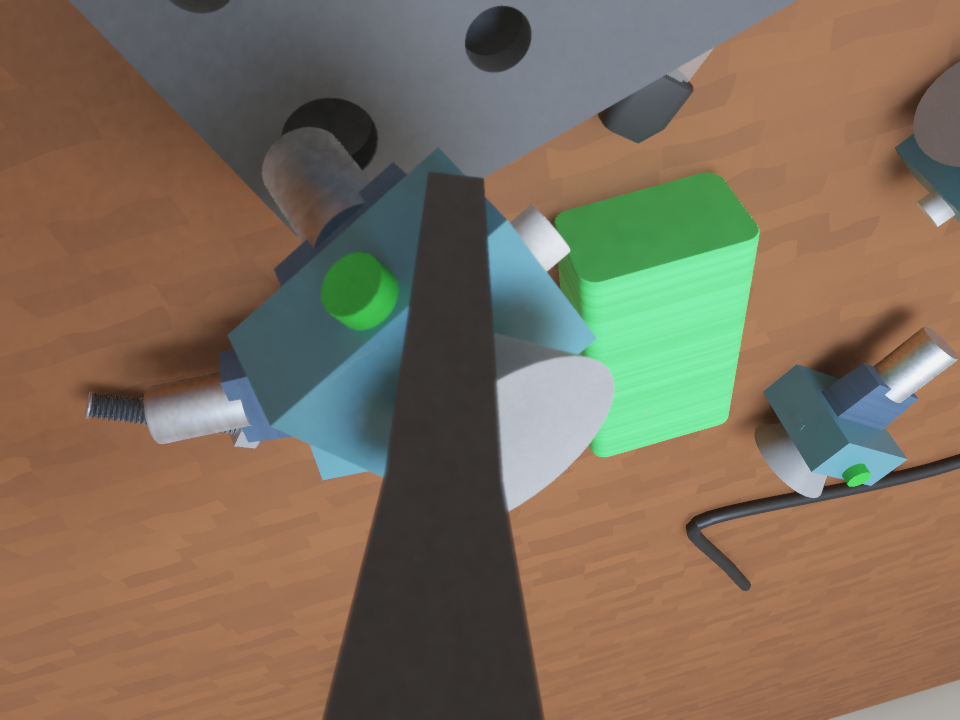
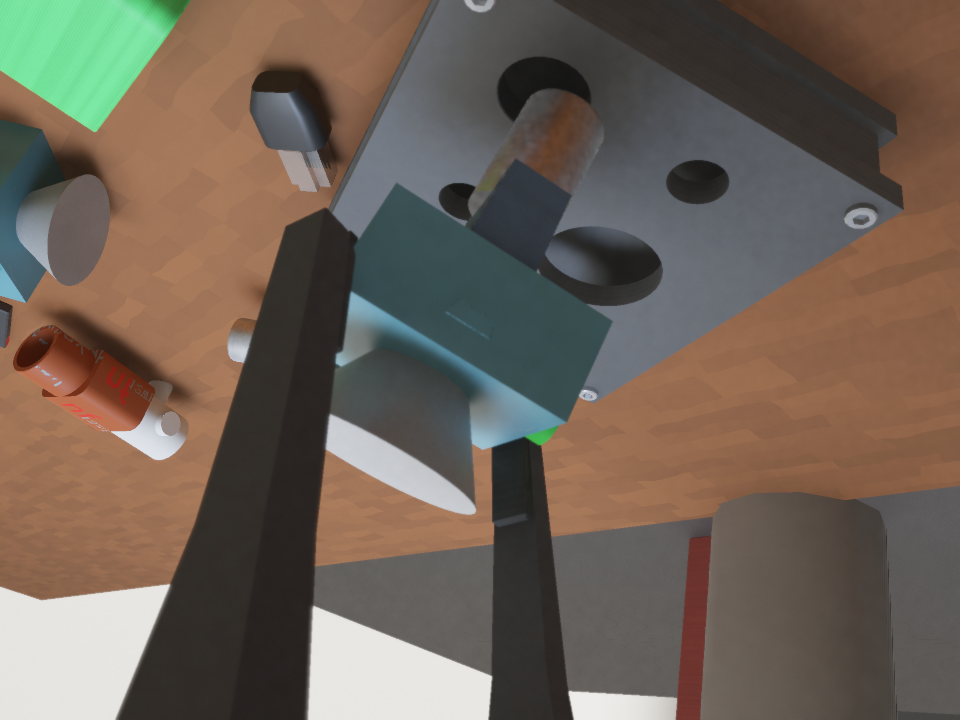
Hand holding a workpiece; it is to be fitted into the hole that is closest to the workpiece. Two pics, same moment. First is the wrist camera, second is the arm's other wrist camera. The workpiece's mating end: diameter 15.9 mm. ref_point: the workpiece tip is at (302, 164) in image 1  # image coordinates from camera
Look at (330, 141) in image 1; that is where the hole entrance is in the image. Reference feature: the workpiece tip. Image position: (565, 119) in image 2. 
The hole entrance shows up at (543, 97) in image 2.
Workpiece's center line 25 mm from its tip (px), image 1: (360, 245)
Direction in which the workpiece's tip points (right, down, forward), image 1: [-0.51, -0.68, 0.54]
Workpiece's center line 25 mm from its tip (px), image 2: (506, 224)
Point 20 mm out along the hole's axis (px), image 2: (525, 171)
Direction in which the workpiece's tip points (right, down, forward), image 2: [0.45, -0.83, 0.32]
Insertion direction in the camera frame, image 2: [0.21, -0.84, 0.50]
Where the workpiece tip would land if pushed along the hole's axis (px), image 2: (572, 90)
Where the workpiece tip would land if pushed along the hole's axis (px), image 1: (298, 139)
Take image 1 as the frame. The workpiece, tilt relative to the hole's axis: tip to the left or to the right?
Left
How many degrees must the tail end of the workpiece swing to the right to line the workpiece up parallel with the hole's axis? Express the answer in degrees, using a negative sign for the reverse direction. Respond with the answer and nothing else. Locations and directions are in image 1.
-17
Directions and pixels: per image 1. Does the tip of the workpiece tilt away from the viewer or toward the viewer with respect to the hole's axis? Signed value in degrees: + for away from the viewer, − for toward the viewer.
-2
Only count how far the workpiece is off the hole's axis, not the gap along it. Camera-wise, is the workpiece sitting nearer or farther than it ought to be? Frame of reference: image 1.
nearer
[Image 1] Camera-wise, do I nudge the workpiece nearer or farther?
farther
